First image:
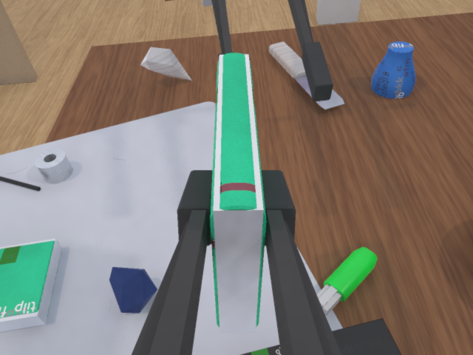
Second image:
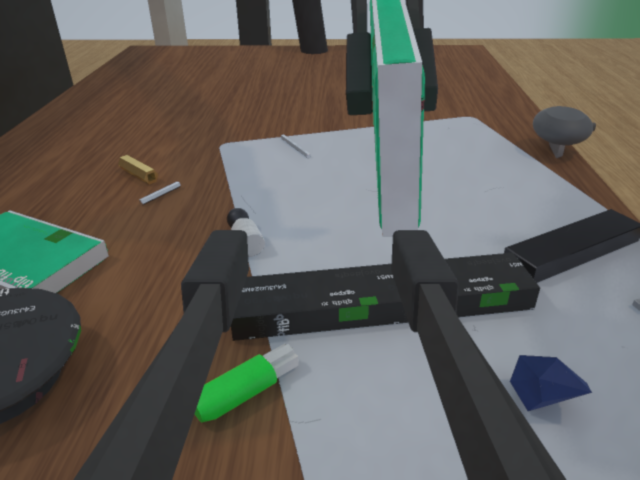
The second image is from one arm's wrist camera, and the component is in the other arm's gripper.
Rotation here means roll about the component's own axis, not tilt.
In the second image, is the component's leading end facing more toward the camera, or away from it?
Toward
